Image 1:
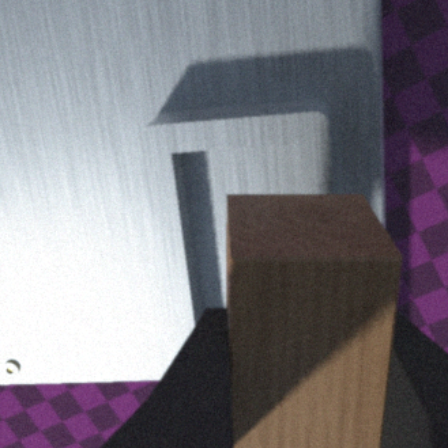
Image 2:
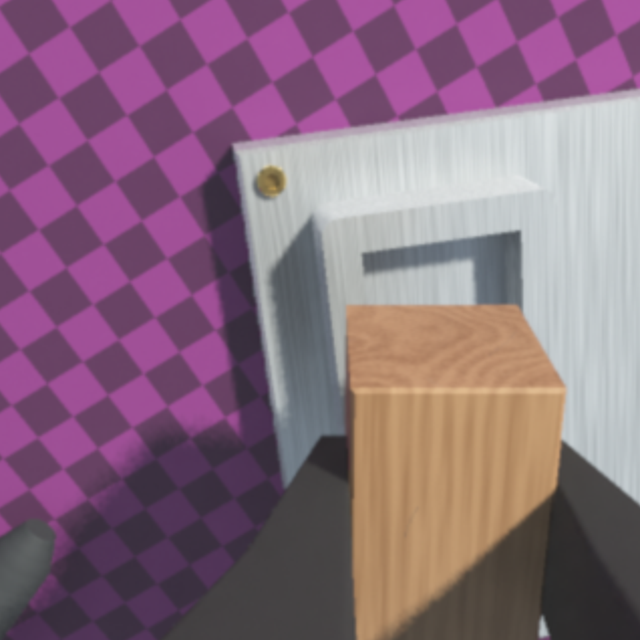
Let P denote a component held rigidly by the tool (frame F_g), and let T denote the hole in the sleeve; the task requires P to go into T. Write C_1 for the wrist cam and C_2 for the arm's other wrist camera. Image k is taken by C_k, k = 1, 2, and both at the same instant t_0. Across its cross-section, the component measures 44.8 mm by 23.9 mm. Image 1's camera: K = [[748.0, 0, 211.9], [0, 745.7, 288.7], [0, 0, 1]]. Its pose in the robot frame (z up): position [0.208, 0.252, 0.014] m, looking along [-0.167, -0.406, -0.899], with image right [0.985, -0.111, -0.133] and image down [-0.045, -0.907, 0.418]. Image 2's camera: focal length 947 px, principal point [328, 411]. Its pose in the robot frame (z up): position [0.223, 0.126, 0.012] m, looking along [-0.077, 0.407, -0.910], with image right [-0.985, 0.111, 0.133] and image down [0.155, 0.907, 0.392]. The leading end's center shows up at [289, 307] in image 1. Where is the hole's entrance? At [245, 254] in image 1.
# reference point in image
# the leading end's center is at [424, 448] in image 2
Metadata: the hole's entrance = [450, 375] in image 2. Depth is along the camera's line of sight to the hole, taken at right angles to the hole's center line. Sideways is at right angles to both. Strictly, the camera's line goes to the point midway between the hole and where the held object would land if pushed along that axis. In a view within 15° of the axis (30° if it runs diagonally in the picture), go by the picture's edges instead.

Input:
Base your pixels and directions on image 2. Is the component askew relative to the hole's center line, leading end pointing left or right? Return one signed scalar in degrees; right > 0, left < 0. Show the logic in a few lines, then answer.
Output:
Leading end at [424, 448]
30 mm back along its center line: [447, 558]
If it were straight, that would be at [480, 554]
The difference has a component of 30.1 px left
At about 8.29 px/mm, that's 30.1 / 8.29 = 3.6 mm
Its rear end leans asin(3.6 / 30) = 7° that way, so its leading end points right
Final answer: 7
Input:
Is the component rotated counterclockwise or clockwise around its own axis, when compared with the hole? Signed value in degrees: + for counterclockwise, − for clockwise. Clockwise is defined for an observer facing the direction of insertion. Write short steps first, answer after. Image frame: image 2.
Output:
Across its leading end, its midline runs from [347, 448] to [501, 448]
Matched to the hole, that would run from [348, 455] to [501, 440]
So it's rolled about 6° clockwise
Final answer: -6
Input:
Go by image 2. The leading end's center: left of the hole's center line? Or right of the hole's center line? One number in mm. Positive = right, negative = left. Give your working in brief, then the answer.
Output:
Leading end at [424, 448], hole at [450, 375]
Gap along the axis ≈ 27.1 mm
Pushed straight in, it lands at [389, 382]
Its miss has a component of 55.1 px left
Scale that way ≈ 5.71 px/mm
Offset = 55.1 / 5.71 = 9.6 mm
Final answer: -9.6
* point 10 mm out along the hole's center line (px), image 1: [240, 272]
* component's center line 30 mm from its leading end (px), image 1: [307, 393]
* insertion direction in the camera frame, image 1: [0.13, -0.42, 0.90]
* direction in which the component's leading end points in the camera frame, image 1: [0.00, -0.41, 0.91]
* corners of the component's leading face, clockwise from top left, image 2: [349, 307], [513, 307], [491, 572], [346, 572]
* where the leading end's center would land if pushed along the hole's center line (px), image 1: [294, 253]
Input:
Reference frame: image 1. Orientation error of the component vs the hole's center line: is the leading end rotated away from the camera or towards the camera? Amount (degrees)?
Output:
away, 2°
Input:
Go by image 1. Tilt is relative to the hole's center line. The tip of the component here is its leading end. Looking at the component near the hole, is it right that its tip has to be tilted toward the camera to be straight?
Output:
Yes
